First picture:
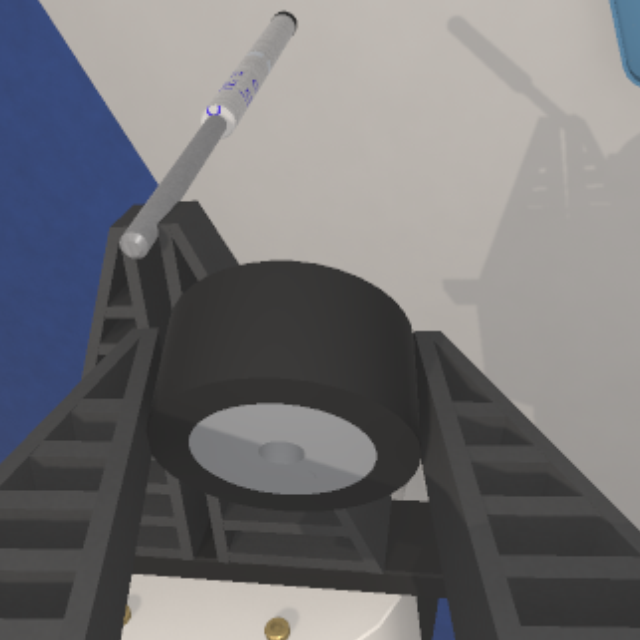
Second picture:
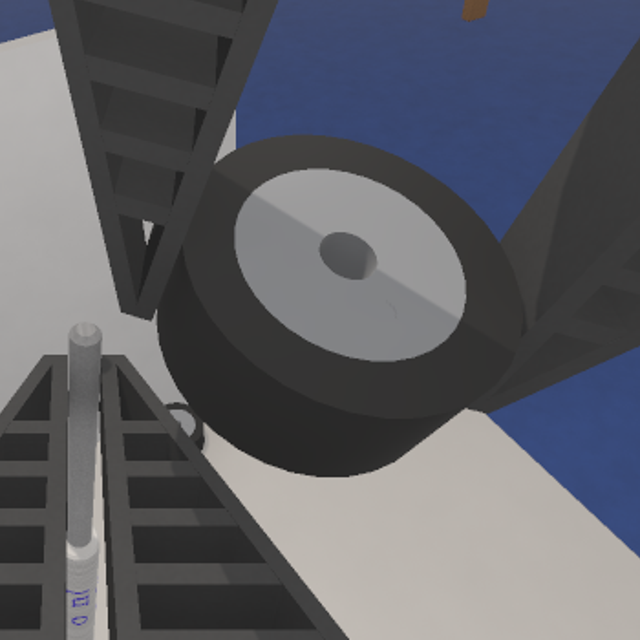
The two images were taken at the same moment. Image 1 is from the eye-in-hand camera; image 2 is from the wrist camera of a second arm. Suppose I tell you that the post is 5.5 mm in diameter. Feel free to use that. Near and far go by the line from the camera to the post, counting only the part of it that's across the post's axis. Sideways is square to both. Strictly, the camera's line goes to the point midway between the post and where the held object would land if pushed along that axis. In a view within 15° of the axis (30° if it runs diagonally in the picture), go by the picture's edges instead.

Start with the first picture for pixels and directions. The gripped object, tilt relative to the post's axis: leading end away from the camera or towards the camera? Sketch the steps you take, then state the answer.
Leading end at (290, 336)
10 mm back along its center line: (286, 391)
If it were straight, that would be at (279, 377)
The difference has a component of 11.7 px away from the camera
At about 5.05 px/mm, that's 11.7 / 5.05 = 2.3 mm
Its back end leans asin(2.3 / 10) = 13° that way, so its leading end points towards the camera
Final answer: Towards

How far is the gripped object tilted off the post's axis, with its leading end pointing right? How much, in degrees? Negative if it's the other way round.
-12

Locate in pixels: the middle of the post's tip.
(131, 248)

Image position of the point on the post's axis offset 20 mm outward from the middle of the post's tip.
(86, 315)

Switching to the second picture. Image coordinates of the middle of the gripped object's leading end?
(294, 334)

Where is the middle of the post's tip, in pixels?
(85, 329)

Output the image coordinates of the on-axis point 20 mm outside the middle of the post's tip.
(89, 229)

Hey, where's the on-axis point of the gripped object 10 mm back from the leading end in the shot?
(319, 298)

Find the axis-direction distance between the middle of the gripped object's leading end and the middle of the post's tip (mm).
10.8

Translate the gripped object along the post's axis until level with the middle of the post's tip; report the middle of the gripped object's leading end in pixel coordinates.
(281, 387)

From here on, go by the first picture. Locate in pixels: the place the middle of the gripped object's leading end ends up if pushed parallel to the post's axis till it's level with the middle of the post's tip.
(300, 298)

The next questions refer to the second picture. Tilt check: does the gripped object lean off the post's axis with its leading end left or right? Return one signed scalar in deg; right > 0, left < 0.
-7

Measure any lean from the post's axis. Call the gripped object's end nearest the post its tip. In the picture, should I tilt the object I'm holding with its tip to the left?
No
